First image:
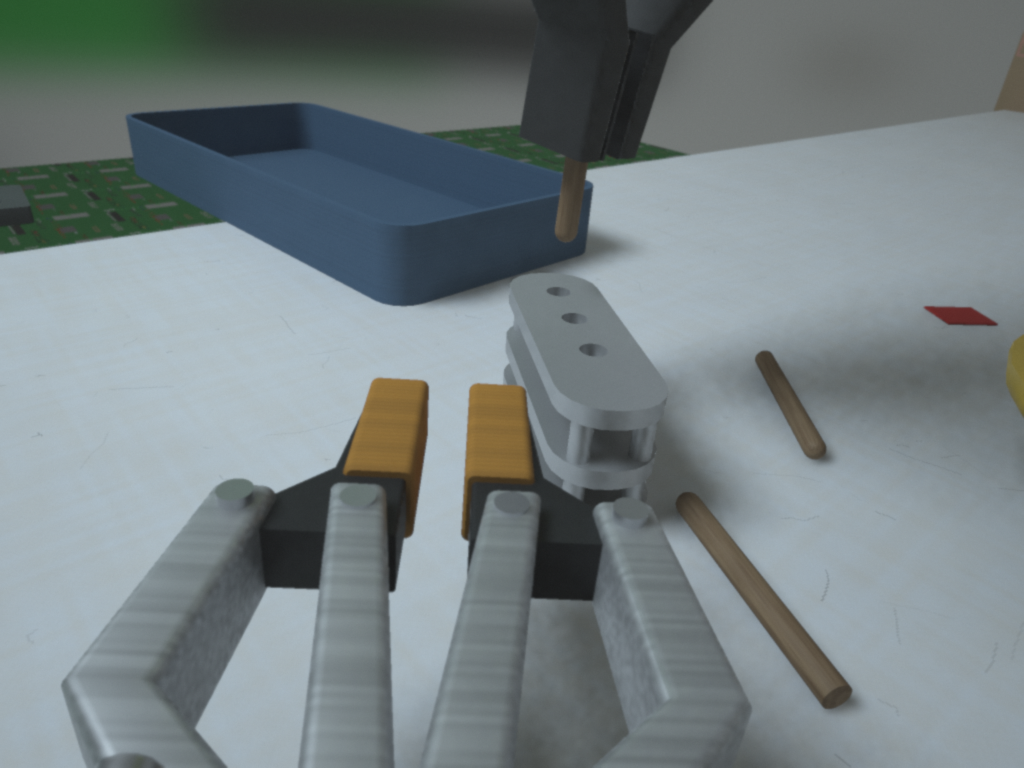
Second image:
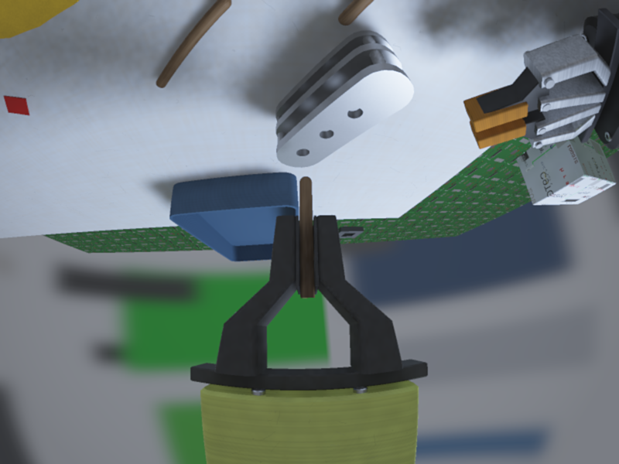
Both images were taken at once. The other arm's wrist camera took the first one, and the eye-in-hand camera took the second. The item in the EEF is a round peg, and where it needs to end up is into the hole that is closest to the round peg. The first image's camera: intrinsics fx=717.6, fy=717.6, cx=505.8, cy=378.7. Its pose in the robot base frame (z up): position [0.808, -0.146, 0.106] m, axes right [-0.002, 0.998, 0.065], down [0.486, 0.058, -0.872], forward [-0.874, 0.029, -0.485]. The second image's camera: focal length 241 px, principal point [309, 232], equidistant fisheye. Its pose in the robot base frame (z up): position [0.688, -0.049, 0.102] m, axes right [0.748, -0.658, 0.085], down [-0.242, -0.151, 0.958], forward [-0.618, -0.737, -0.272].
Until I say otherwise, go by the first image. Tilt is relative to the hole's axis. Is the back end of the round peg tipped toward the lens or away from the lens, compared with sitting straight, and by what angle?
Away from the lens, 3°
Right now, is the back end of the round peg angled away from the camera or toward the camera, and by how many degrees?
Away from the camera, 3 degrees
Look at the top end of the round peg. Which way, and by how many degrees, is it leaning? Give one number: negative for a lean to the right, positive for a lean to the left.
-2°
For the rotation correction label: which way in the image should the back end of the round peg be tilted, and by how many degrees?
Left, 2°
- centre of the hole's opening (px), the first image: [558, 291]
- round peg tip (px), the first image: [564, 241]
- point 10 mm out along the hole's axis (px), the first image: [562, 257]
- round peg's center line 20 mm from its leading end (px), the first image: [576, 164]
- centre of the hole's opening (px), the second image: [302, 152]
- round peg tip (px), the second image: [305, 177]
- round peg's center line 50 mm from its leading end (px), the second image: [307, 285]
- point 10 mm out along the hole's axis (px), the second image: [304, 169]
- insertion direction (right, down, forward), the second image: [-0.08, -0.96, 0.27]
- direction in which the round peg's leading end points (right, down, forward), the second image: [-0.02, -0.96, 0.28]
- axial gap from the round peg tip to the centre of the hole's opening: 14 mm
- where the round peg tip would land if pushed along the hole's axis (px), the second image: [303, 152]
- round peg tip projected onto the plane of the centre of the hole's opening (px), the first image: [559, 292]
